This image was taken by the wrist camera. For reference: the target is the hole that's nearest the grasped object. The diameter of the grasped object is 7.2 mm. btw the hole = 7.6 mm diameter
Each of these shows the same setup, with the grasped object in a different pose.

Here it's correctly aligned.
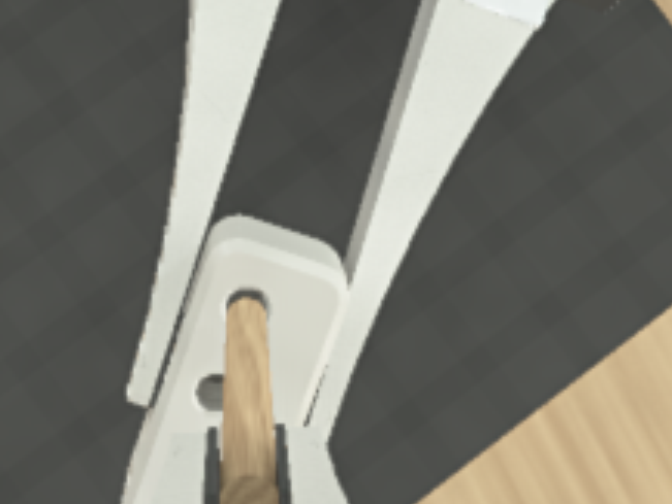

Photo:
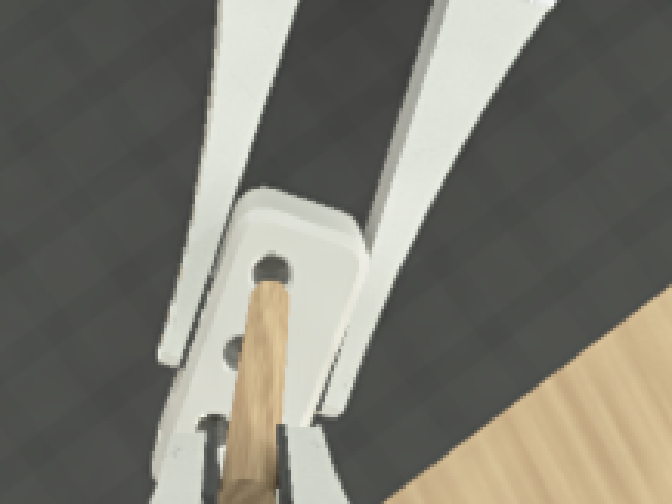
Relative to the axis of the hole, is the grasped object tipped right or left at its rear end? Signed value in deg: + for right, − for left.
-3

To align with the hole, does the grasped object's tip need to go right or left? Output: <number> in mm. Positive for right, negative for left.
0.4
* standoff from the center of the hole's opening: 20.0 mm
